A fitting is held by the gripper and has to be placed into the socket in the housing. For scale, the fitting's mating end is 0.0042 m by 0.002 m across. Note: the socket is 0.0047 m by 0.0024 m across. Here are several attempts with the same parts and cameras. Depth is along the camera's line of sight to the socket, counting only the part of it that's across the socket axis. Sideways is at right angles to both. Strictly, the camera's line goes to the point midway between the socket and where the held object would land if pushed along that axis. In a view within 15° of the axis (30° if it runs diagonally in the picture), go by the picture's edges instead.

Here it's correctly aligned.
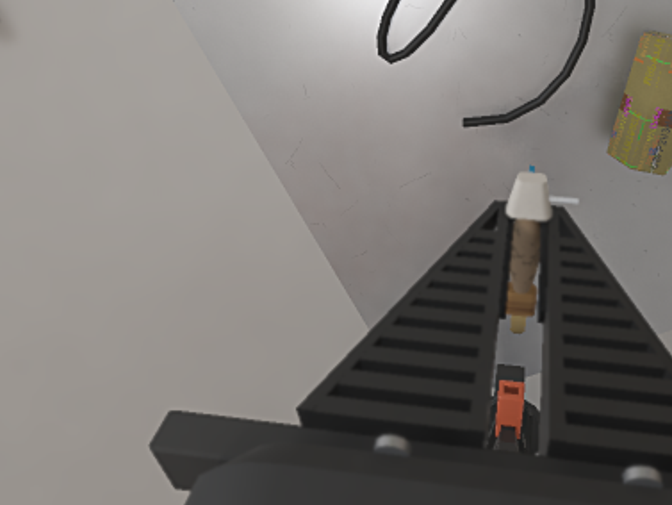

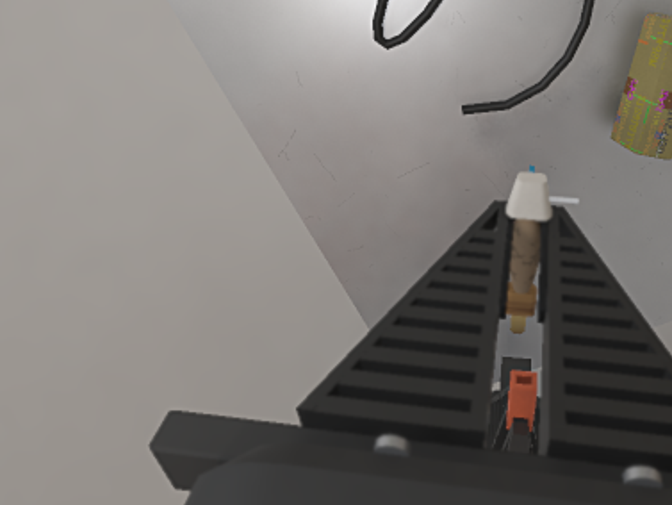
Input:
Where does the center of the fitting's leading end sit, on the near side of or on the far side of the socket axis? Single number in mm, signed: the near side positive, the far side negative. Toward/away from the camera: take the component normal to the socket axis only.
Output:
-2.1
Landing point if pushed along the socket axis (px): [513, 371]
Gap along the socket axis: 19.6 mm

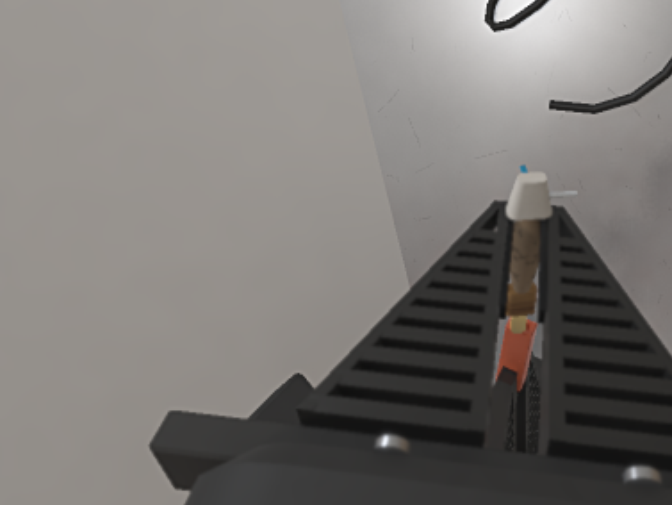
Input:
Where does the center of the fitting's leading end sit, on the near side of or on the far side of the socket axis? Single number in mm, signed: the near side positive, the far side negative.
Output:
3.6
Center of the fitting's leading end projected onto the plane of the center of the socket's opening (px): [517, 333]
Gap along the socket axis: 0.3 mm

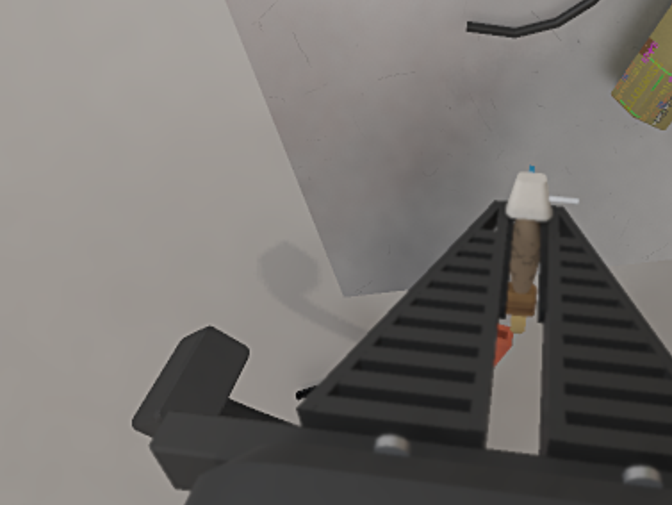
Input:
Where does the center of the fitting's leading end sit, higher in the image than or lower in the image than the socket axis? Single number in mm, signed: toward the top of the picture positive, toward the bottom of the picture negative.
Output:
-2.6
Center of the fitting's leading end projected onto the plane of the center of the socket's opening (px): [508, 343]
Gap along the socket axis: 8.1 mm

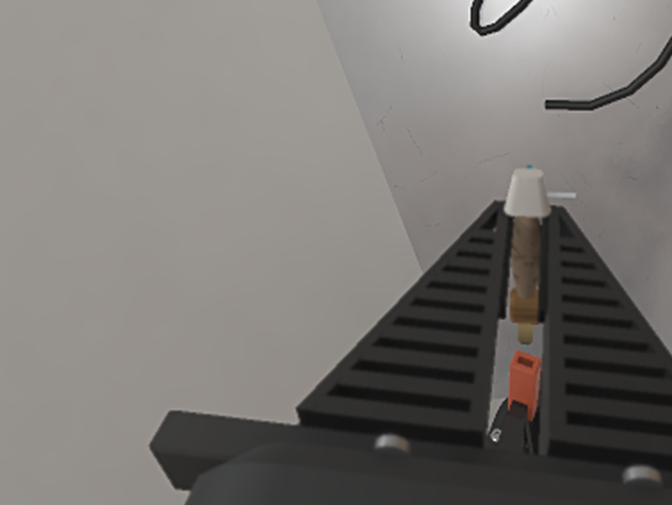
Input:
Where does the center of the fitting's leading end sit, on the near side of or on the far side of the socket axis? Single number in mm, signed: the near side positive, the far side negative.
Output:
2.4
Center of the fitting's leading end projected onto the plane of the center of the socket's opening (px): [523, 368]
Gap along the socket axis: 11.6 mm

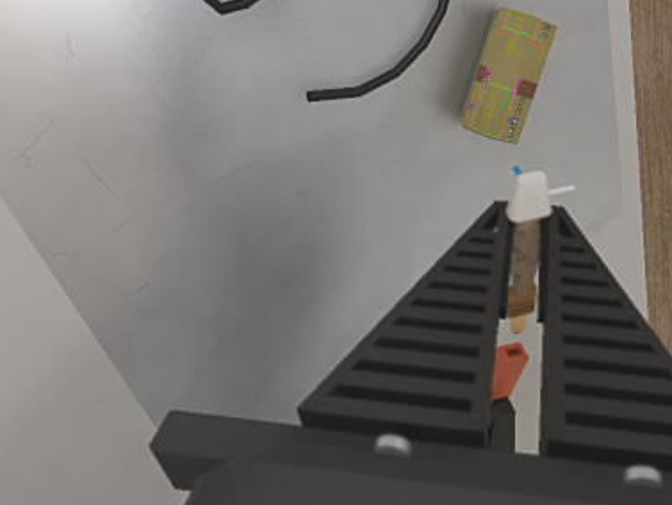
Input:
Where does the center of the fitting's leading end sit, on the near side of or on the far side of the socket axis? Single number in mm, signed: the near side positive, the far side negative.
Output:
-1.3
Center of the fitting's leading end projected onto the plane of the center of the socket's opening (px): [510, 345]
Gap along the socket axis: 5.5 mm

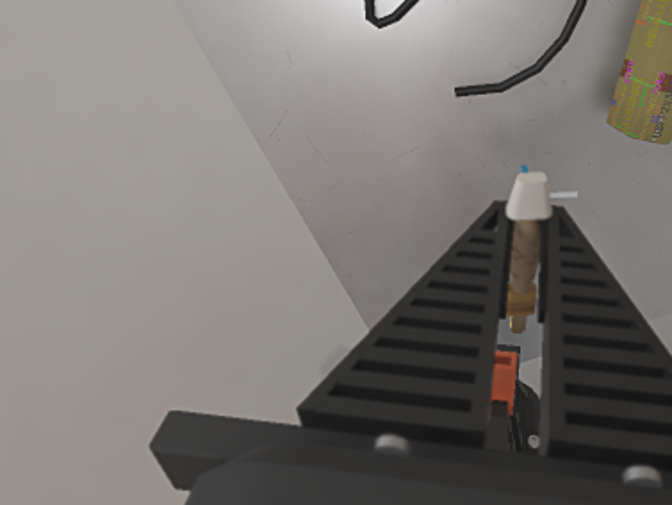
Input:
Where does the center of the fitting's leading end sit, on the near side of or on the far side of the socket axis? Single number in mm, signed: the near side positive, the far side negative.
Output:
-3.3
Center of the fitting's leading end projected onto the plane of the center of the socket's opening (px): [515, 351]
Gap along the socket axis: 9.1 mm

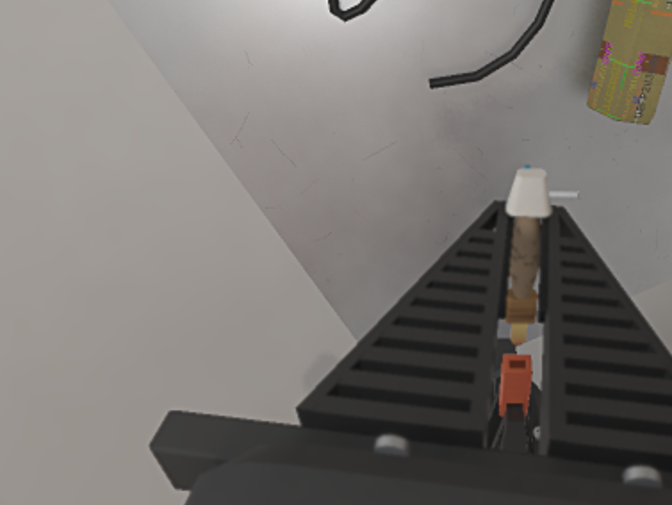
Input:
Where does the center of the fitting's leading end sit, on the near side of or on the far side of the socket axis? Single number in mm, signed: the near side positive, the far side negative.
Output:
-2.8
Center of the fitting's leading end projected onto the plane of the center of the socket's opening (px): [516, 354]
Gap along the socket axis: 5.4 mm
